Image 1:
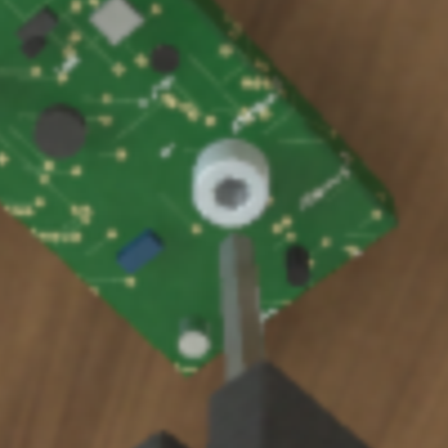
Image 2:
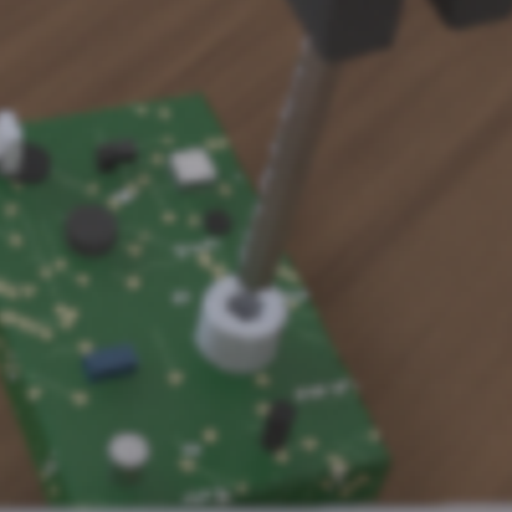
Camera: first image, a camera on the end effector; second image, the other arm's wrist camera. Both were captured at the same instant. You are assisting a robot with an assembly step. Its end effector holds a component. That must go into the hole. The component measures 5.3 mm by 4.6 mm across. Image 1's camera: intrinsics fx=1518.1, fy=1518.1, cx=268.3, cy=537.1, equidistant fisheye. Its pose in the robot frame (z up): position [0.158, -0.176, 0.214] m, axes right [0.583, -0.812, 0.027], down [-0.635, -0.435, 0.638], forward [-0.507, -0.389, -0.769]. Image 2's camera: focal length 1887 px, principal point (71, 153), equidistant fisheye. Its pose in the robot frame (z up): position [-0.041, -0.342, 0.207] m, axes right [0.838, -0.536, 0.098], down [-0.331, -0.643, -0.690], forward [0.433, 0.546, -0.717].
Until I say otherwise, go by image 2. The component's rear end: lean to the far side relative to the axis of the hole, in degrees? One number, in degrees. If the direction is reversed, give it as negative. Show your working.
If it were straight, the component would be seen about 41° from end-on
It's seen about 43° from end-on
Its rear end leans 43 - 41 = 2° to the far side, so its leading end points to the near side
So: +2

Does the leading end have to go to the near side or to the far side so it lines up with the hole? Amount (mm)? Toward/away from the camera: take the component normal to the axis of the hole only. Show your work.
Image 2: leading end at (253, 281), hole at (246, 305)
Image 1: leading end at (236, 248), hole at (231, 194)
Let g be the gap along the axis, d the offset away from image 2's camera, and s the offset to the right in image 2
s ≈ 0.1 mm
In image 2 it looks 3.2 mm out along the axis: 0.65 g + 0.76 d = 3.2
In image 1 it looks 7.5 mm out along the axis: 0.45 g - 0.89 d - 0.11 s = 7.5
Solving: g = 9.3 mm, d = -3.7 mm
So: 3.7 mm to the far side

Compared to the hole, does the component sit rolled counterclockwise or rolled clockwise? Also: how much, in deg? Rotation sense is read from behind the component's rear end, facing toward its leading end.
Unclear from this view: probably between 21 degrees clockwise and 11 degrees counterclockwise. A closer look or another angle would help.

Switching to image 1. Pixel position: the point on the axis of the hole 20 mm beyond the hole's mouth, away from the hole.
(232, 263)

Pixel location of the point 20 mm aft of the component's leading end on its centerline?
(242, 319)

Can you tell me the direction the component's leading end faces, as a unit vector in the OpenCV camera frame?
[-0.05, -0.61, 0.79]

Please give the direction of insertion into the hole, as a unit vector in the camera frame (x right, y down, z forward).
[-0.03, -0.64, 0.77]

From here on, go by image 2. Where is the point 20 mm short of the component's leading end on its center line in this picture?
(288, 171)

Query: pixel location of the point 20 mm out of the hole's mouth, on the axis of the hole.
(273, 203)

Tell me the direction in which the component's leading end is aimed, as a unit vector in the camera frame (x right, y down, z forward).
[-0.13, 0.70, 0.70]

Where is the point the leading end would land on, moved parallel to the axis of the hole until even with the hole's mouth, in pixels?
(241, 326)

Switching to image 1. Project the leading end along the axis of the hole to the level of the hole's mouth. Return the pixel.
(236, 217)
